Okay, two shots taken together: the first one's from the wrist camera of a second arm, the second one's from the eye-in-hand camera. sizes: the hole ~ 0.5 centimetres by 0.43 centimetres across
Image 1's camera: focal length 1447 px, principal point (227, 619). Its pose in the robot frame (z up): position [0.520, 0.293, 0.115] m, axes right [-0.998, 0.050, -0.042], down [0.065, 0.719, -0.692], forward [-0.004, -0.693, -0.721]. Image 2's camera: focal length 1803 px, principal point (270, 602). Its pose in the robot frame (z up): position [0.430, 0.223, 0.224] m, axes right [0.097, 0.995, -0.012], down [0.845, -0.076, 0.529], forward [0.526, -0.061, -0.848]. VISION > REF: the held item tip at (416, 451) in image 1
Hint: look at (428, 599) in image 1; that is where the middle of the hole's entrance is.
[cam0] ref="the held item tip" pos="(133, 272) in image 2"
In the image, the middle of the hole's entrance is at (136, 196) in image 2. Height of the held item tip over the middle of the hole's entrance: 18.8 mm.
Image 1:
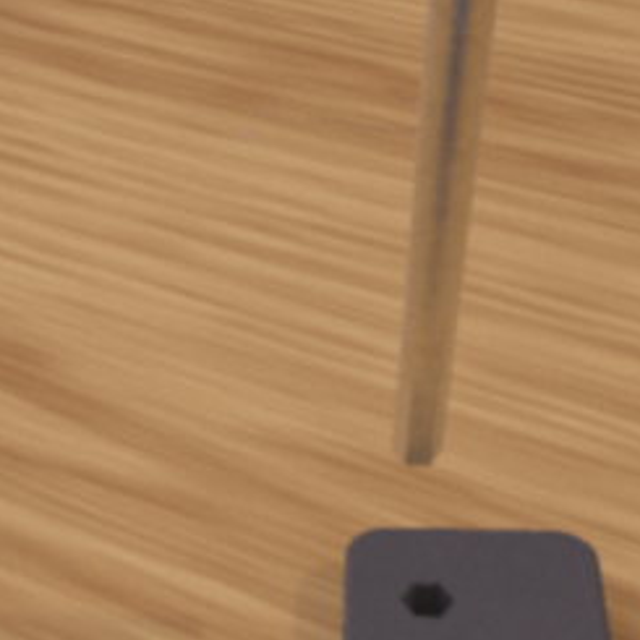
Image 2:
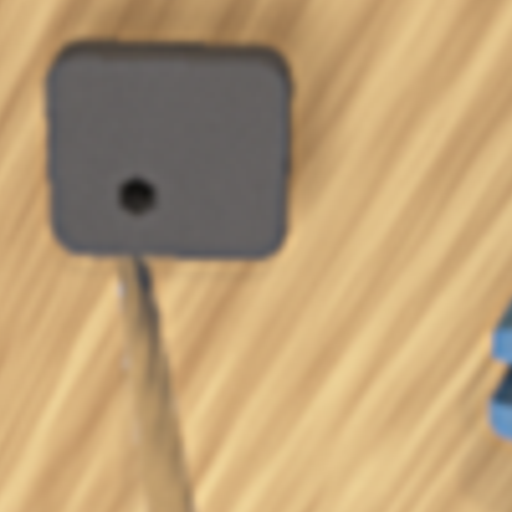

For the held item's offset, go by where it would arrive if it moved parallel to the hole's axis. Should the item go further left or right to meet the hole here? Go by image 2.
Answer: left

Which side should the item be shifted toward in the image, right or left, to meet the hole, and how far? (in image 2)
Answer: Left, 1.4 mm

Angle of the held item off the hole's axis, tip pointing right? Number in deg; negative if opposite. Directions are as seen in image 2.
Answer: -7

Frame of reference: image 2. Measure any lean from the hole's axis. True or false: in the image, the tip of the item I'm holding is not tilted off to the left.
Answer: False

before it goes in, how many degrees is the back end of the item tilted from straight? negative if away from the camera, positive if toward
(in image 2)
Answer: +3°

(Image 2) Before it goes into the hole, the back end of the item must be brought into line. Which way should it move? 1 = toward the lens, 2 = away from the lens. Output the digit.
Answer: 2

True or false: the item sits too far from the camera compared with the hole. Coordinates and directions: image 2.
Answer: True

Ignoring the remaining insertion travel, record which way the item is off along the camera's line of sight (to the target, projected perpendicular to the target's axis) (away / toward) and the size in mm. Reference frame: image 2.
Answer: Away, 1.8 mm

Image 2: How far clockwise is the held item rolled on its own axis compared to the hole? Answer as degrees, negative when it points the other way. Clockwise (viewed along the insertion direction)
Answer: -1
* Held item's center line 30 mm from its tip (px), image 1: (447, 151)
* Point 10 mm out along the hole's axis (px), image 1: (434, 521)
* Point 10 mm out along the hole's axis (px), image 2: (130, 226)
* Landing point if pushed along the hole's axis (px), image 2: (145, 213)
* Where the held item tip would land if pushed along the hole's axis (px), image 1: (406, 606)

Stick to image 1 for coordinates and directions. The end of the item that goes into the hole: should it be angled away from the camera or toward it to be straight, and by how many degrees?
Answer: Toward the camera, 8°

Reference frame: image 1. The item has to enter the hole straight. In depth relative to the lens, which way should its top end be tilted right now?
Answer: Away from the lens
